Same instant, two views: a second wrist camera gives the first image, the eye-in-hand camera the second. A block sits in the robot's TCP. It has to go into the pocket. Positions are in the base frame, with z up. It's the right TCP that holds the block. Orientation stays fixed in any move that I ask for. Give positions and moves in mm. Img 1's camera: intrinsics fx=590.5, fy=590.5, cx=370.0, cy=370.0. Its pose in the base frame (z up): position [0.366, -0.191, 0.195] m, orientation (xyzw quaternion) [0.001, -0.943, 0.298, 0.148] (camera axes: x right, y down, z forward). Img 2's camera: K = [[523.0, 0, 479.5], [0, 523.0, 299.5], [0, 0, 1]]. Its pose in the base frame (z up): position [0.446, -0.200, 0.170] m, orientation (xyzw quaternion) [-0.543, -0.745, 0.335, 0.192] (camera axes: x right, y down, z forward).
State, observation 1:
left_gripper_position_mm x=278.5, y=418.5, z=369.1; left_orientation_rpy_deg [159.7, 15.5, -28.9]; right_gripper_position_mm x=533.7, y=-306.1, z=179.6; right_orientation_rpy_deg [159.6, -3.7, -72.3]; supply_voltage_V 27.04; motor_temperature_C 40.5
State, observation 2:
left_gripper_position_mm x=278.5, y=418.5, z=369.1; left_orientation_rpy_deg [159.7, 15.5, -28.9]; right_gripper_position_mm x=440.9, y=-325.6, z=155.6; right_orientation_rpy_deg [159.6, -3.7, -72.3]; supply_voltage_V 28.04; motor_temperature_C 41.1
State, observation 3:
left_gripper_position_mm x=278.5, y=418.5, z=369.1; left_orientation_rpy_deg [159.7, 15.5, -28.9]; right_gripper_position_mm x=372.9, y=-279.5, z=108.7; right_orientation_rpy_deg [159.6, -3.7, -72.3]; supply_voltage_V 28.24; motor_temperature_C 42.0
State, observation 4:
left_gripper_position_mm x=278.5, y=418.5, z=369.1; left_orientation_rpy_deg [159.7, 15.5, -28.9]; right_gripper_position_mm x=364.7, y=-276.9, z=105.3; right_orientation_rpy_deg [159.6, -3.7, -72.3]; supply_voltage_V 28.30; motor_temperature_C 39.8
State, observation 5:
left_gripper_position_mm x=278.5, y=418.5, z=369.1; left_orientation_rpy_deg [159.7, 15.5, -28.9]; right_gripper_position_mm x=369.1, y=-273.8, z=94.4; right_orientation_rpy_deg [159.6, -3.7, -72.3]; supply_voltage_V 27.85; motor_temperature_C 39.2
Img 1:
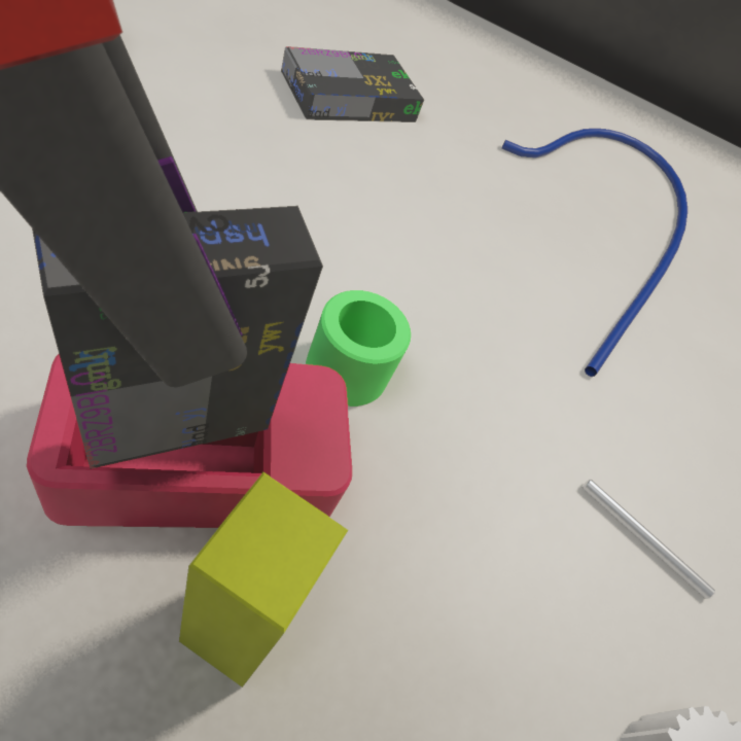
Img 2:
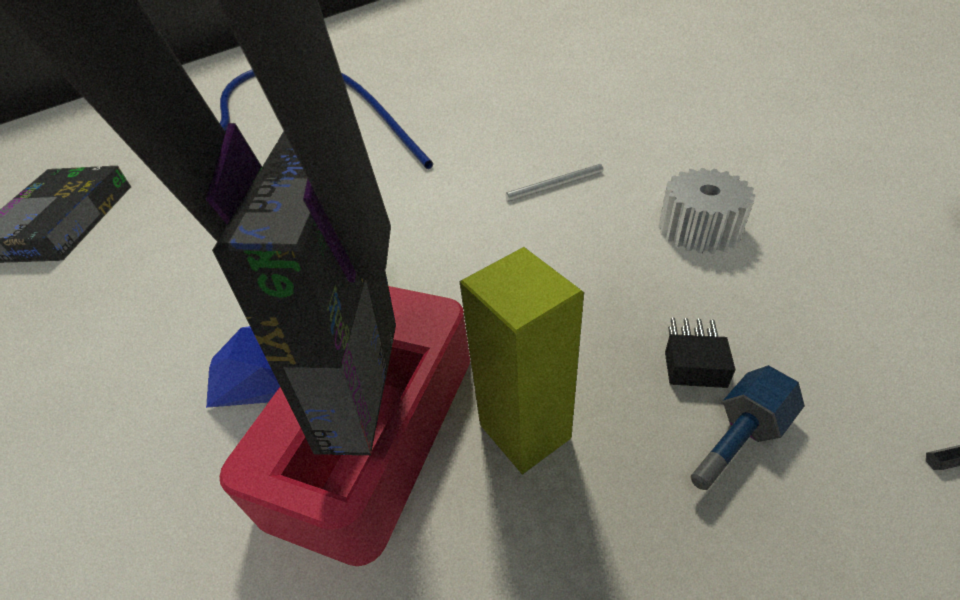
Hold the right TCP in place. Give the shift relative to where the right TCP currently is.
x=0.0, y=0.0, z=0.0

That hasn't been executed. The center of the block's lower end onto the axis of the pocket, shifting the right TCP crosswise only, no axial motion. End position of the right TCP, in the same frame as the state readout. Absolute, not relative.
x=370.5, y=-277.1, z=94.4

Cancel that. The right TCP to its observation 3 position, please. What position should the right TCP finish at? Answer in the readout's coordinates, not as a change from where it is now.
x=372.9, y=-279.5, z=108.7
